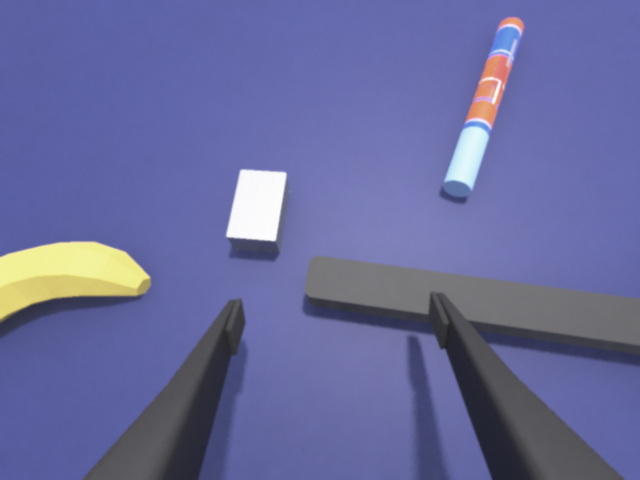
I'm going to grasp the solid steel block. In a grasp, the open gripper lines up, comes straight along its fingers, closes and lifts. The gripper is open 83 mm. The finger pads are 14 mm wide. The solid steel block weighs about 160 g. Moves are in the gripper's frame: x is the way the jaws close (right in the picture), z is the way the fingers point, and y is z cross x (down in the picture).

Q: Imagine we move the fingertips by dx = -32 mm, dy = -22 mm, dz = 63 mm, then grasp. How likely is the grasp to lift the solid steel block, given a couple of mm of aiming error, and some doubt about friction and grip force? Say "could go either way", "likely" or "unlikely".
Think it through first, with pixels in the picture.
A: Open fingertips: (203, 214) and (348, 208)
Their height above the table: 11 mm
Way in: clear.
The fingers overlap it by 20 mm from their tips.
Width at the pads: 27 mm
Once gripped, the pads press on it head-on.
Weight: about 160 g
Center of mass: (260, 211)
The pads can hold that.
Answer: likely

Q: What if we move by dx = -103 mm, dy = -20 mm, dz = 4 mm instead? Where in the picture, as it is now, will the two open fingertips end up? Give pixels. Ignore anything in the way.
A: (10, 276) and (193, 270)
